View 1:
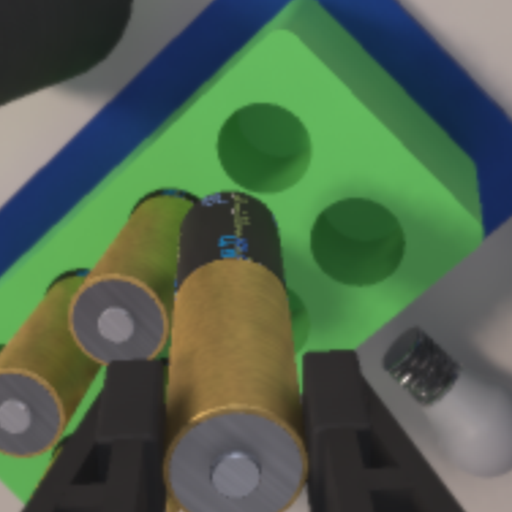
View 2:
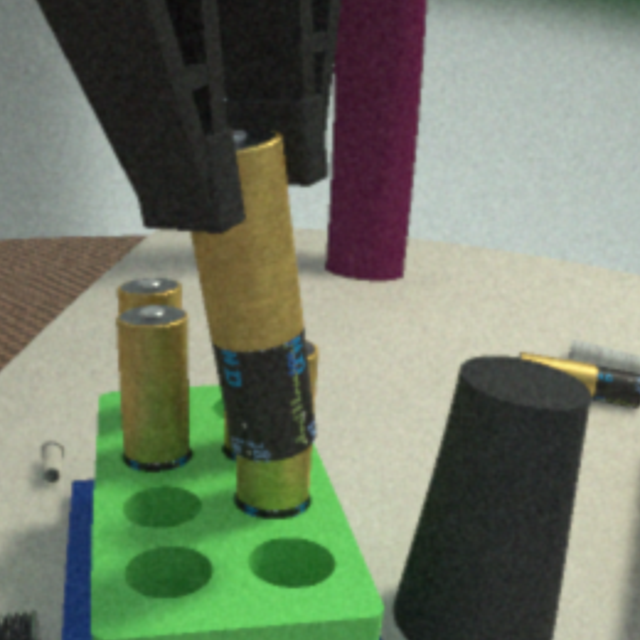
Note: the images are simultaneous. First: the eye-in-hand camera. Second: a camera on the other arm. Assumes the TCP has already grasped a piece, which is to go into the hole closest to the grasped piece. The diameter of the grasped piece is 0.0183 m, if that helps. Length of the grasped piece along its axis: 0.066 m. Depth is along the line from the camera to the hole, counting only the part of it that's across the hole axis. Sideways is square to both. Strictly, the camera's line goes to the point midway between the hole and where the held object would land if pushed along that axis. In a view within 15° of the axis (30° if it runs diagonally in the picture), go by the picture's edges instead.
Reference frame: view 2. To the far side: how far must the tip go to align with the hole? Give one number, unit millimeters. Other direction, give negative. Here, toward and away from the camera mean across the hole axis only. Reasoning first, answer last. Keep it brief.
View 2: tip at [273, 438], hole at [291, 561]
View 1: tip at [229, 235], hole at [264, 148]
Let g be the gap along the axis, d the offset away from view 2's camera, and s the offset to the right in view 2
s ≈ -5.2 mm
In view 2 it looks 26.2 mm out along the axis: 0.82 g + 0.58 d + 0.01 s = 26.2
In view 1 it looks 17.1 mm out along the axis: 0.35 g + 0.8 d - 0.49 s = 17.1
Solving: g = 27.7 mm, d = 6.1 mm
Final answer: -6.1
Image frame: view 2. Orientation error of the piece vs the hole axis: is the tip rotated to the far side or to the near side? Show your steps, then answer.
If it were straight, the piece would be seen about 63° from end-on
It's seen about 56° from end-on
Its tail end leans 63 - 56 = 7° to the near side, so its tip points to the far side
Final answer: Far side
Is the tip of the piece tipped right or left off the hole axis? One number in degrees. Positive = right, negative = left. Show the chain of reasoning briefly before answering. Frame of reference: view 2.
Tip at [273, 438]
30 mm back along its center line: [254, 312]
If it were straight, that would be at [279, 304]
The difference has a component of 24.3 px left
At about 5.19 px/mm, that's 24.3 / 5.19 = 4.7 mm
Its tail end leans asin(4.7 / 30) = 9° that way, so its tip points right
Final answer: 9
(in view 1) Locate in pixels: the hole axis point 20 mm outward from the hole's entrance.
[247, 182]
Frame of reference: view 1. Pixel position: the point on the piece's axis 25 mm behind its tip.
[231, 305]
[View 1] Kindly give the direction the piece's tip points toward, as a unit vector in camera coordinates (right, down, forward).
[-0.07, -0.27, 0.96]
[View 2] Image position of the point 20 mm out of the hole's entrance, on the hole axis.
[296, 485]
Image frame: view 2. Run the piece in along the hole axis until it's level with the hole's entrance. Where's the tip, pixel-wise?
[269, 545]
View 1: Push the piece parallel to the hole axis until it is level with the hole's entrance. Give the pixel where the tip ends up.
[254, 183]
